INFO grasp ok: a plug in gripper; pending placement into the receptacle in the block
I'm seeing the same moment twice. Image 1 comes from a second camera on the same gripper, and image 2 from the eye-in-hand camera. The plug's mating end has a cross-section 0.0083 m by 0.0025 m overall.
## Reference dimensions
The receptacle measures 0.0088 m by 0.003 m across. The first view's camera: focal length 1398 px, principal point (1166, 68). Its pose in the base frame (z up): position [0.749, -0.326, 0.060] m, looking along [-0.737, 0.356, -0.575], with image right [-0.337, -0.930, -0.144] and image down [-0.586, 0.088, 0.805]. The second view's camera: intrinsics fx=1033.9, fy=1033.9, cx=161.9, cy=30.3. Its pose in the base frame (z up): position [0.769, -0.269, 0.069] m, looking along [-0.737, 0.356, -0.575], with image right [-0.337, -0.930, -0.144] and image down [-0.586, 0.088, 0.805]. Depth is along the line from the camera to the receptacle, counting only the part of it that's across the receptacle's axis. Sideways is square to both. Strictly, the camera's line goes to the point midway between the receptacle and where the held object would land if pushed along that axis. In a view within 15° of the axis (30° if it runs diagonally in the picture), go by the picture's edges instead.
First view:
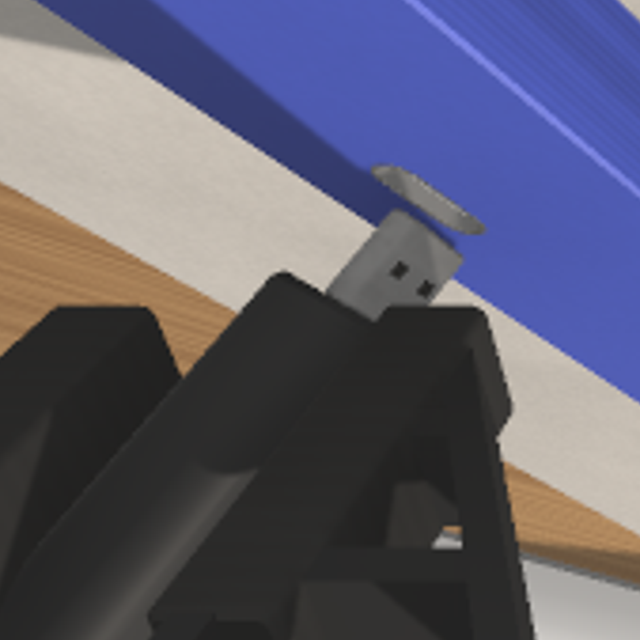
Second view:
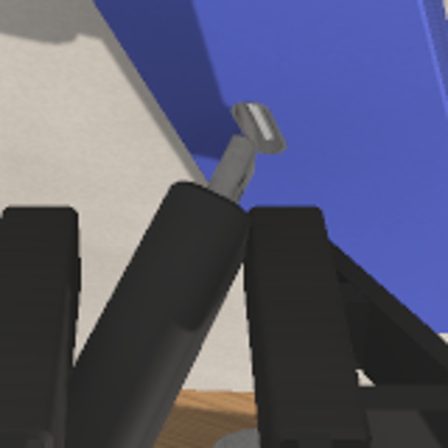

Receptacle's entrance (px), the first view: (430, 200)
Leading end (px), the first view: (431, 233)
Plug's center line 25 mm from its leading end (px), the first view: (164, 559)
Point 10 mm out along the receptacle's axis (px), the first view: (361, 331)
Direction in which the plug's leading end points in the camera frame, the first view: [0.46, -0.78, 0.42]
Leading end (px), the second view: (244, 153)
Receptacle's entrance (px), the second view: (259, 128)
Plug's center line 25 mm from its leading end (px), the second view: (121, 393)
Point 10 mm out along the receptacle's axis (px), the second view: (249, 225)
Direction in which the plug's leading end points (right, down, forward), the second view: [0.46, -0.78, 0.42]
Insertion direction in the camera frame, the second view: [0.14, -0.81, 0.58]
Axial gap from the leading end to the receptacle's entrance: 0.8 mm
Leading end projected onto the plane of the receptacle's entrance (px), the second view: (245, 145)
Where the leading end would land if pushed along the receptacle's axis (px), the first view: (436, 223)
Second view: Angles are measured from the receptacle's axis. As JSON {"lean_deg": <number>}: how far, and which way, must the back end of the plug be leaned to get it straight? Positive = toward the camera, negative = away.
{"lean_deg": 6}
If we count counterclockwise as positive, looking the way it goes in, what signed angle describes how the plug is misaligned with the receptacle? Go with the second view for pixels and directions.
-20°
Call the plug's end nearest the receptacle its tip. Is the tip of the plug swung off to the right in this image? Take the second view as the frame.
Yes.
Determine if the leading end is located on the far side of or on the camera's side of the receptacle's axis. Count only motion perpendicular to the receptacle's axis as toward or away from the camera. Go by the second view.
Far side
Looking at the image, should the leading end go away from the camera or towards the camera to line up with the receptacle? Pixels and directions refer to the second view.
Towards
